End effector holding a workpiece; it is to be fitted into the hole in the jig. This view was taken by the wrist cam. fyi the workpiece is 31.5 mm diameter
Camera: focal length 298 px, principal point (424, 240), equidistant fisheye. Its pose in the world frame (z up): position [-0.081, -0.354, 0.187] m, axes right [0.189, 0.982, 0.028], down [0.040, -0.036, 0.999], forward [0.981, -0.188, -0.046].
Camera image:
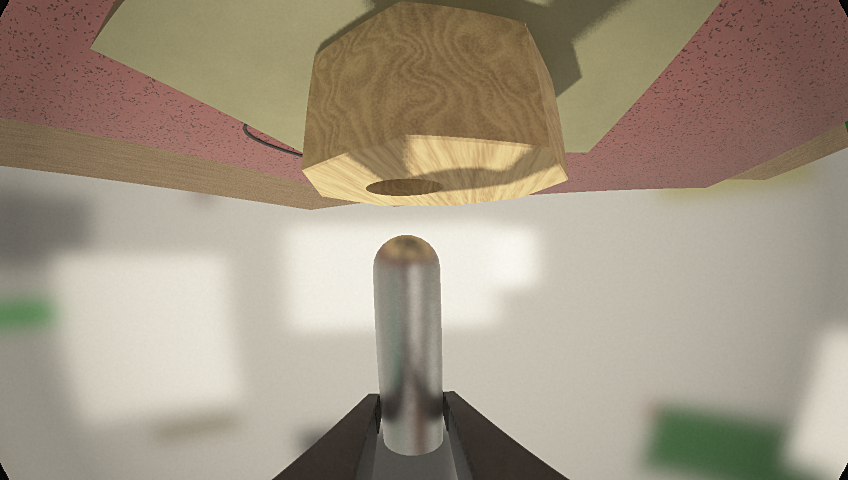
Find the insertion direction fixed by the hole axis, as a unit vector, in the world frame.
[0.00, 0.00, -1.00]
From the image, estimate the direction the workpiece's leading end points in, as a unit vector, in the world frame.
[0.00, 0.00, -1.00]
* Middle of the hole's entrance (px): (404, 188)
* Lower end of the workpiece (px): (405, 235)
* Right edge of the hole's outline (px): (443, 187)
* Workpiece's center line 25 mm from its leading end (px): (407, 288)
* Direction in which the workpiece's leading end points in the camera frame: [-0.03, -1.00, 0.05]
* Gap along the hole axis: 22.2 mm
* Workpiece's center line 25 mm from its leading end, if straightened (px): (407, 288)
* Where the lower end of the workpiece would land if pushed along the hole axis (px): (404, 188)
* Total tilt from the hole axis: 0 degrees
